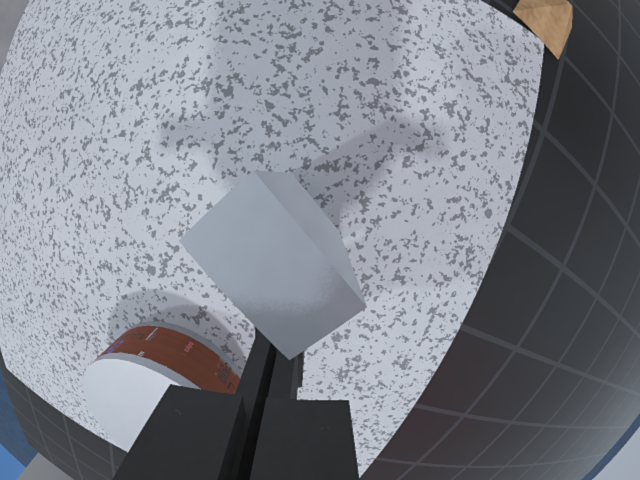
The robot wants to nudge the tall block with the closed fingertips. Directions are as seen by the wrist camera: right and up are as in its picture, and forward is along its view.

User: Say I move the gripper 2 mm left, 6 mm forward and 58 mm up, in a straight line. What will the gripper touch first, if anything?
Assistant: The tall block

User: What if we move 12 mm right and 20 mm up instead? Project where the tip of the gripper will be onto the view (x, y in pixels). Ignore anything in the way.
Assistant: (319, 272)

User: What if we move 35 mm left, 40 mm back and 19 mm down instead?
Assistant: (155, 413)
